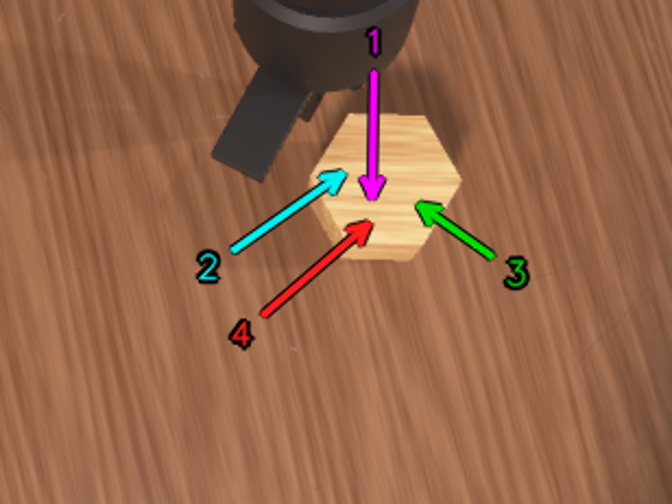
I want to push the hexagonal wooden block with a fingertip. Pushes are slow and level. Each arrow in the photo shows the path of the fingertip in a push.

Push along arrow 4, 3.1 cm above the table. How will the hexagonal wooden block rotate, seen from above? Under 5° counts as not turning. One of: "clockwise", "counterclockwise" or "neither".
counterclockwise
